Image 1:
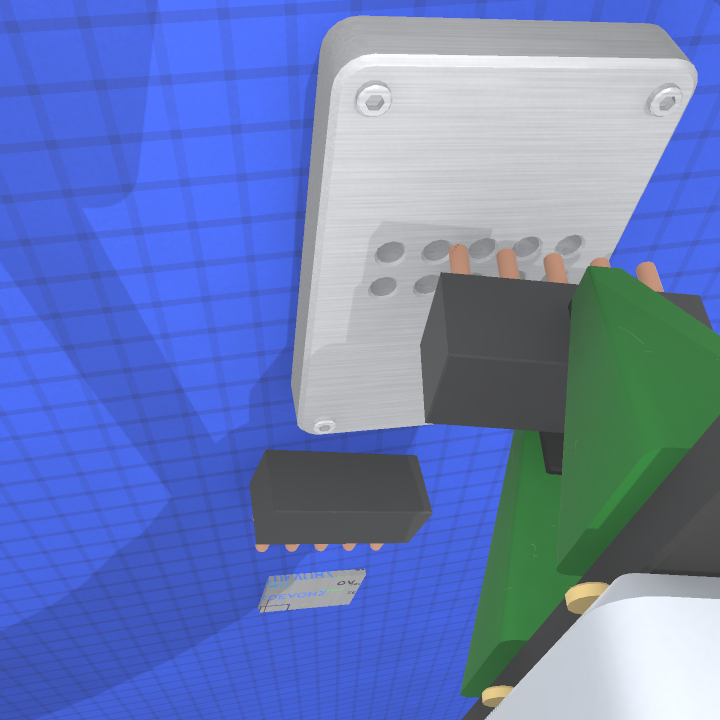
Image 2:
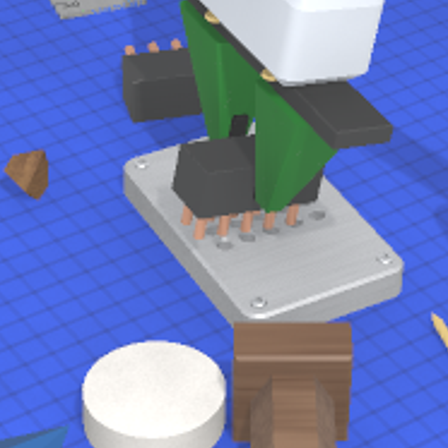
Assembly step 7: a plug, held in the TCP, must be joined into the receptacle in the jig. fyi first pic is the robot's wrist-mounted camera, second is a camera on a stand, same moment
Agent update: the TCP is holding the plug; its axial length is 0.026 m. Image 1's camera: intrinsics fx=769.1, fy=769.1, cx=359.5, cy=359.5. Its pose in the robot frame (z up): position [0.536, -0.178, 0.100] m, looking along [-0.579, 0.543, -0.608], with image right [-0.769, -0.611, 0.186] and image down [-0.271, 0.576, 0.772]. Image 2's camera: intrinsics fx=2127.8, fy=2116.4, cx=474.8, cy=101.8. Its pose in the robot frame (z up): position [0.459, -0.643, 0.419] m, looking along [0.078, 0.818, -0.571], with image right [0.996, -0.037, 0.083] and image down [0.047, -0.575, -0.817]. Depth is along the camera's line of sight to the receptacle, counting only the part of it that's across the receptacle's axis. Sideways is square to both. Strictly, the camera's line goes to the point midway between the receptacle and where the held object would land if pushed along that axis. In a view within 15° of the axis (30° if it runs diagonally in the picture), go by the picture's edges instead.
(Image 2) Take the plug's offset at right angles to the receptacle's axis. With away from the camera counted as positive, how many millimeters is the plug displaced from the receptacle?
-6.8 mm
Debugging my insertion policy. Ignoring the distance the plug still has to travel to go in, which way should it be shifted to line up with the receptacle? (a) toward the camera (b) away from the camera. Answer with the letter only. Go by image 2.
b
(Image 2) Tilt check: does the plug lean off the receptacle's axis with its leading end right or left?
left
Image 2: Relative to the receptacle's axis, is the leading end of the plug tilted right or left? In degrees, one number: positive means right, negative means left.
-9
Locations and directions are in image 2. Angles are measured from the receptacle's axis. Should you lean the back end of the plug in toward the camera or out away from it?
toward
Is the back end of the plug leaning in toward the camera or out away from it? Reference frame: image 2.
away
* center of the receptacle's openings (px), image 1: [477, 267]
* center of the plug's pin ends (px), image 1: [545, 276]
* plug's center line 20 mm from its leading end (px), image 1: [565, 369]
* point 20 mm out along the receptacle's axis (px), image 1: [512, 356]
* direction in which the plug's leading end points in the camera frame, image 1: [0.00, -0.78, 0.63]
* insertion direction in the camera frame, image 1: [-0.19, -0.77, 0.61]
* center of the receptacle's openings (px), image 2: [265, 221]
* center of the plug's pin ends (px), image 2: [238, 222]
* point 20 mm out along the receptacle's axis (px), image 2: [266, 170]
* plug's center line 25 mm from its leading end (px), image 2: [253, 153]
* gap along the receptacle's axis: 5.0 mm
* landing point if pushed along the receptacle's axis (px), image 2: [238, 235]
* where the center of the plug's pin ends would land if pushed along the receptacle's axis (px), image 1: [535, 256]
